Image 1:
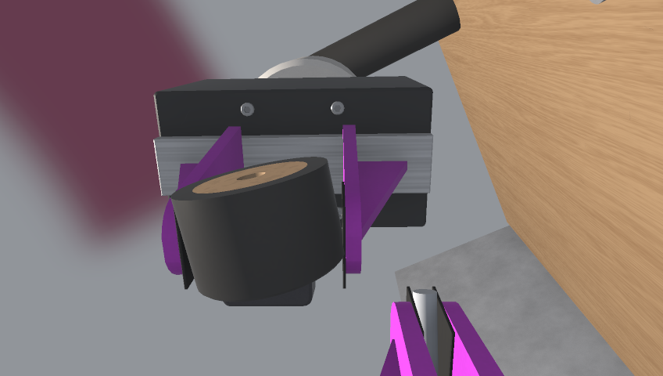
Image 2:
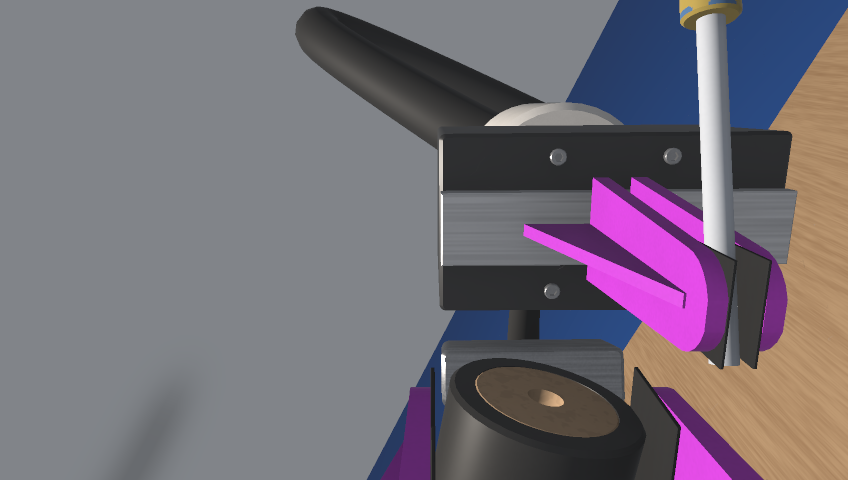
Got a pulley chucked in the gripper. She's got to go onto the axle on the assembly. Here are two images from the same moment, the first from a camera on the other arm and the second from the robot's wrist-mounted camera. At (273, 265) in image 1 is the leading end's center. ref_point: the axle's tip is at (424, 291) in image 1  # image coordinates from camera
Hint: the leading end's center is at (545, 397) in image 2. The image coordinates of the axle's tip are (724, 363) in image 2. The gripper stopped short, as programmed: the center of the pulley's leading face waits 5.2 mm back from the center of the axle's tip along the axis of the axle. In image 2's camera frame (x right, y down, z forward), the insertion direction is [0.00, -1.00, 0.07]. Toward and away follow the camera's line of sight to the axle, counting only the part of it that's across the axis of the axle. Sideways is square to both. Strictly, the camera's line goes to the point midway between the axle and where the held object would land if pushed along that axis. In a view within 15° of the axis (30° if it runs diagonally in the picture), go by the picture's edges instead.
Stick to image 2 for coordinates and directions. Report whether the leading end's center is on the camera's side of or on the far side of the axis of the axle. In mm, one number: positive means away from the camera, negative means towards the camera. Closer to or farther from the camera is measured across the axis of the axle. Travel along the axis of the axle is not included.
-16
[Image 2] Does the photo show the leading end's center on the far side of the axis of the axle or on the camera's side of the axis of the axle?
Camera's side
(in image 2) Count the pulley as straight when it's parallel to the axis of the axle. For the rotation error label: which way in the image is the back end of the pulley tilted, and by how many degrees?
Left, 15°
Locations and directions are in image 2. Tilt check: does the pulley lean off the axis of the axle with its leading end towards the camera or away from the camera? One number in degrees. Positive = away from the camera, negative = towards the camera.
-10
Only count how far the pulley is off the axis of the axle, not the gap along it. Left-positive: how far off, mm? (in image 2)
31 mm
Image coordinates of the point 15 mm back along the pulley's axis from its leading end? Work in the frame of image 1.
(258, 205)
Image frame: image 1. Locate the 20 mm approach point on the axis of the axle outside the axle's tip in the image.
(423, 201)
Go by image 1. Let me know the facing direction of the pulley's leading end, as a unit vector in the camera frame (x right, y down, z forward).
[0.20, 0.96, 0.21]
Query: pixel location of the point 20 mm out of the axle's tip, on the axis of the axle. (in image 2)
(728, 472)
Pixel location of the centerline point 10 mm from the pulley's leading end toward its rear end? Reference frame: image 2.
(533, 447)
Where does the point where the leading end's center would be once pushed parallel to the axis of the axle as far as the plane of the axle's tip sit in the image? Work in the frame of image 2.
(545, 368)
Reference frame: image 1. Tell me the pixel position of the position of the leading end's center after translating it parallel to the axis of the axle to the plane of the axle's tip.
(273, 288)
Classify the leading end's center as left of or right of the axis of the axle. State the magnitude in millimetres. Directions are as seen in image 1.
35 mm left
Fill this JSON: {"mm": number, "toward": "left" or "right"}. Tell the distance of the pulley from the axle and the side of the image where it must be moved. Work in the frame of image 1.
{"mm": 35, "toward": "right"}
